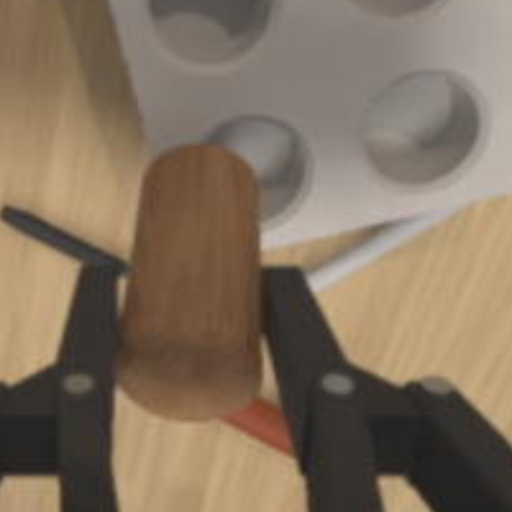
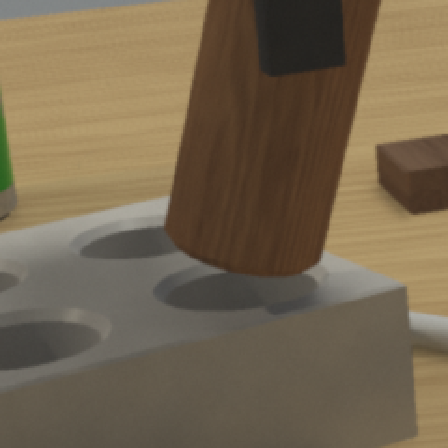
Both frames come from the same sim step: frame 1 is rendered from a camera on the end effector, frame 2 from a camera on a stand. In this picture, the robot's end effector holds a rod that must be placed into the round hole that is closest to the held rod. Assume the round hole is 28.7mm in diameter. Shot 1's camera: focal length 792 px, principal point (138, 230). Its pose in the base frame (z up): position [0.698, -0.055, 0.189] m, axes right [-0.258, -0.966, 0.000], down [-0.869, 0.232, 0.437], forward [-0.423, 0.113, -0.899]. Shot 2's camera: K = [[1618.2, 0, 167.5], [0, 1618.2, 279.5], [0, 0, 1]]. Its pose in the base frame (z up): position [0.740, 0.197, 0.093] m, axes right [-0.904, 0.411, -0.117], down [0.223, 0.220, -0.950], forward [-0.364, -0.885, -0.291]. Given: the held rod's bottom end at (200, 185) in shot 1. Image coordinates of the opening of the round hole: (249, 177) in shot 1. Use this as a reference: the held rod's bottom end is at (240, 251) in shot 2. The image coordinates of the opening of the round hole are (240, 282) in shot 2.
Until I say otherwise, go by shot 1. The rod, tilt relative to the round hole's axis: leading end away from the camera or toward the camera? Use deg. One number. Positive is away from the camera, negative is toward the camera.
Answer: -14

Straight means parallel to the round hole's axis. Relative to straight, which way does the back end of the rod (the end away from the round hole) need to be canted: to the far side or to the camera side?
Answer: Camera side

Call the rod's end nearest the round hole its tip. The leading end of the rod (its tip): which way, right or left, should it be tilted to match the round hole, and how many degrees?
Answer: Left, 10°

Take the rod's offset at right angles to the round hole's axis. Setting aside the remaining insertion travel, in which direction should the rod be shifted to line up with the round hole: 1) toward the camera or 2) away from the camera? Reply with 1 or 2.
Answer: 2

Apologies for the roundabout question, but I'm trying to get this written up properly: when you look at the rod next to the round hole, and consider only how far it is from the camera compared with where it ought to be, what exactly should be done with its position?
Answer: Move it farther from the camera

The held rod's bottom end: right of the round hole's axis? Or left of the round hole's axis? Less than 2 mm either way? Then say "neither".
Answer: left
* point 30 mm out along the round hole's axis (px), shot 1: (266, 228)
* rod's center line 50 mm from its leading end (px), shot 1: (189, 348)
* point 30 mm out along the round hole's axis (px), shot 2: (223, 124)
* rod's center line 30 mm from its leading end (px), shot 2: (275, 87)
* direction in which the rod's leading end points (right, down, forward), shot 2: [-0.18, 0.92, 0.34]
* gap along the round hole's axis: 1.0 cm
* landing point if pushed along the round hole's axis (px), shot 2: (246, 303)
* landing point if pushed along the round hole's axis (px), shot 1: (197, 170)

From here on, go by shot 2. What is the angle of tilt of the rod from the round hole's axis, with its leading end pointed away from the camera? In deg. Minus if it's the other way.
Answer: +3
